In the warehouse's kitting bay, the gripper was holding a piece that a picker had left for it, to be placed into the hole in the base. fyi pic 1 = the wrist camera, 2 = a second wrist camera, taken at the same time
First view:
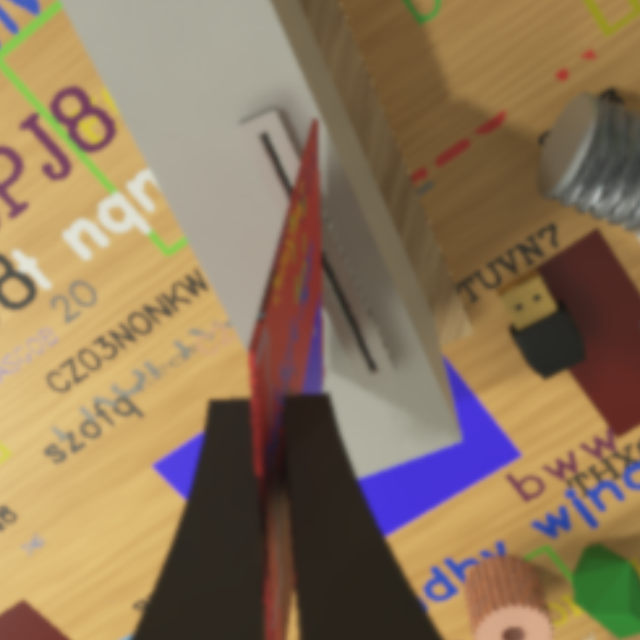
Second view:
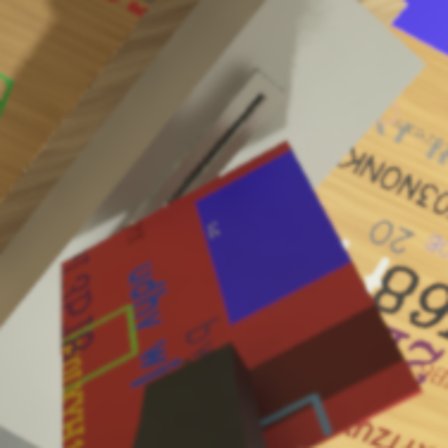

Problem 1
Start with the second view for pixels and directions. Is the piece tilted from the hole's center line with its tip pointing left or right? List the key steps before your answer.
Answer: Tip at [173, 203]
50 mm back along its center line: [204, 335]
If it were straight, that would be at [187, 318]
The difference has a component of 15.4 px right
At about 6.15 px/mm, that's 15.4 / 6.15 = 2.5 mm
Its tail end leans asin(2.5 / 50) = 3° that way, so its tip points left
=> left
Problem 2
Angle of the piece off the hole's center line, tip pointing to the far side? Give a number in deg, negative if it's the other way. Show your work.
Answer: If it were straight, the piece would be seen about 22° from end-on
It's seen about 26° from end-on
Its tail end leans 26 - 22 = 4° to the far side, so its tip points to the near side
=> -4
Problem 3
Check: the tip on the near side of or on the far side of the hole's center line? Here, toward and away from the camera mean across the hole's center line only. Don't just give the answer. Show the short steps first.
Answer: The second view: tip at [173, 203], hole at [177, 197]
The first view: tip at [319, 254], hole at [322, 259]
Let g be the gap along the axis, d the offset away from the second view's camera, and s the offset to the right in the second view
s ≈ -1.0 mm
In the second view it looks 1.2 mm out along the axis: 0.37 g + 0.93 d + 0.01 s = 1.2
In the first view it looks -1.0 mm out along the axis: 0.4 g - 0.36 d + 0.85 s = -1.0
Solving: g = 0.6 mm, d = 1.1 mm
=> far side
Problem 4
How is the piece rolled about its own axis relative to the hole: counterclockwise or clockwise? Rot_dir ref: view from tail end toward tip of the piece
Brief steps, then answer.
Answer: Across its tip, its midline runs from [67, 261] to [281, 143]
Matched to the hole, that would run from [99, 290] to [252, 109]
So it's rolled about 22° clockwise
=> clockwise
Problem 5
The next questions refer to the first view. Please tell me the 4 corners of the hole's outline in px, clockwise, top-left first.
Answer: [262, 140], [269, 137], [375, 366], [370, 368]
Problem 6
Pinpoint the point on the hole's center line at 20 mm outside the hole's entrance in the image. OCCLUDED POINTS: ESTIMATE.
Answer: [323, 304]
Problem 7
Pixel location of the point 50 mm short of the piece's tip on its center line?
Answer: [293, 390]
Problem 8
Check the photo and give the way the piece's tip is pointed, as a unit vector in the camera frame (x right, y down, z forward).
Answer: [0.07, -0.49, 0.87]
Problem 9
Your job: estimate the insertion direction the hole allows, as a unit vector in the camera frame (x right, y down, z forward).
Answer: [-0.01, -0.47, 0.88]
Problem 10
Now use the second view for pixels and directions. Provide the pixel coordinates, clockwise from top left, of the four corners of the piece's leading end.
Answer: [65, 259], [280, 142], [282, 145], [68, 262]
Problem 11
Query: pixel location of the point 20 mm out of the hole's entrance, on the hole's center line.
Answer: [182, 235]
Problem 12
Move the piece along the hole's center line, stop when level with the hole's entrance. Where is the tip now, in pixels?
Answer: [172, 202]
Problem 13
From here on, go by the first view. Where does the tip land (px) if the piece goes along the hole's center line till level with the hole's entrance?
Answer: [319, 253]
